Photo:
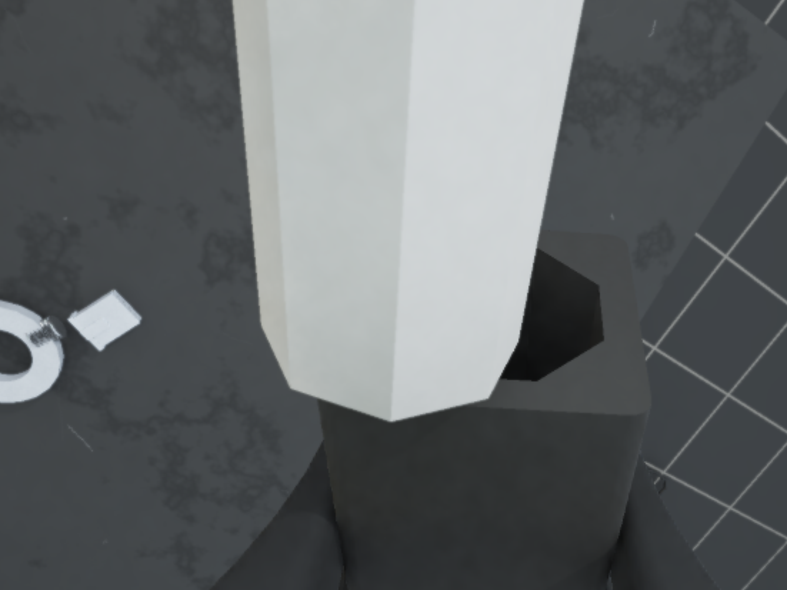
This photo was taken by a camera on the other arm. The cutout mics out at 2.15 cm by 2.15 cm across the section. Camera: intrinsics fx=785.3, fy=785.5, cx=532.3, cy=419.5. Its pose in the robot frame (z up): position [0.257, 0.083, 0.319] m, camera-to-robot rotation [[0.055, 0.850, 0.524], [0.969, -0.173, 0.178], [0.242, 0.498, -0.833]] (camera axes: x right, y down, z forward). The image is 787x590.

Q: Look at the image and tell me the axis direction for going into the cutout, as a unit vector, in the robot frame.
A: [0.97, -0.07, -0.24]
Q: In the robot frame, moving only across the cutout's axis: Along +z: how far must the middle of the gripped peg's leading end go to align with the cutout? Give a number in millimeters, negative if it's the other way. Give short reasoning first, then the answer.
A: Move right ≈ 8.7 mm, along [0.11, 0.98, 0.15]
Move farther from the camera ≈ 8.6 mm, along [-0.23, 0.17, -0.96]
z: 8.7 × 0.15 + 8.6 × -0.96 = -7.0 mm
=> -7.0
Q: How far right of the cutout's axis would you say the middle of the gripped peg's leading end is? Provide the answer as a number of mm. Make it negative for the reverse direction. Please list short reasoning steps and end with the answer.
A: Tip at [393, 333], cutout at [490, 304]
Gap along the axis ≈ 3.2 mm
Pushed straight in, it lands at [395, 362]
Its miss has a component of 95.6 px left
Scale that way ≈ 10.92 px/mm
Offset = 95.6 / 10.92 = 8.8 mm
=> -8.8
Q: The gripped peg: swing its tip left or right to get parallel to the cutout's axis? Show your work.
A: Tip at [393, 333]
20 mm back along its center line: [406, 98]
If it were straight, that would be at [378, 97]
The difference has a component of 27.5 px right
At about 15.08 px/mm, that's 27.5 / 15.08 = 1.8 mm
Its tail end leans asin(1.8 / 20) = 5° that way, so its tip points left
=> Right
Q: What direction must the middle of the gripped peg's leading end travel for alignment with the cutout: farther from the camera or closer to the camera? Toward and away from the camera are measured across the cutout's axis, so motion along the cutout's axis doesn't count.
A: Farther
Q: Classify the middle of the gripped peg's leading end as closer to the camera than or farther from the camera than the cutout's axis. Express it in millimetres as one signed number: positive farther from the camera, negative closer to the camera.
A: -8.6
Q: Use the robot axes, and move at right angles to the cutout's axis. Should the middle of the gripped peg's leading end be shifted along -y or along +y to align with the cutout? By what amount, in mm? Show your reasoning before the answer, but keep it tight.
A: Move right ≈ 8.7 mm, along [0.11, 0.98, 0.15]
Move farther from the camera ≈ 8.6 mm, along [-0.23, 0.17, -0.96]
y: 8.7 × 0.98 + 8.6 × 0.17 = 10.0 mm
=> 10.0 mm +y
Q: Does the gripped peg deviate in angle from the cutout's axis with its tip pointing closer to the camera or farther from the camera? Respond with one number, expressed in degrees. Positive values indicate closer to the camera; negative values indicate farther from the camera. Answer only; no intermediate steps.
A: 1
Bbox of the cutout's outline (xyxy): [374, 242, 603, 380]
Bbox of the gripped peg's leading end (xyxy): [265, 265, 513, 417]
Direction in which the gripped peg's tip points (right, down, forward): [-0.16, 0.72, 0.68]
